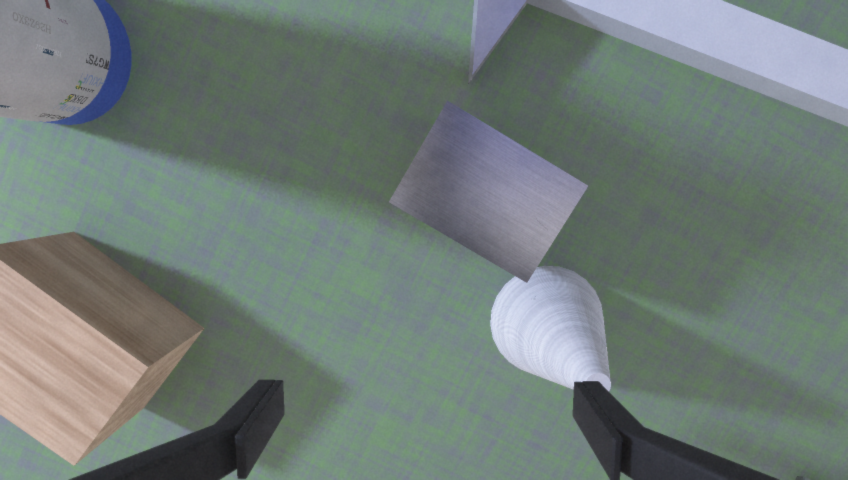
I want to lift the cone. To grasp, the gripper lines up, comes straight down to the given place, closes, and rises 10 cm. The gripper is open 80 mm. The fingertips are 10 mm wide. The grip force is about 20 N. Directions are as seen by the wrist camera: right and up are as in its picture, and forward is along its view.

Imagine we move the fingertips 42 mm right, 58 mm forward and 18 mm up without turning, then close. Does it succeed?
No.

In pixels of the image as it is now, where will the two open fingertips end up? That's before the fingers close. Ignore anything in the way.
(433, 306) and (637, 306)
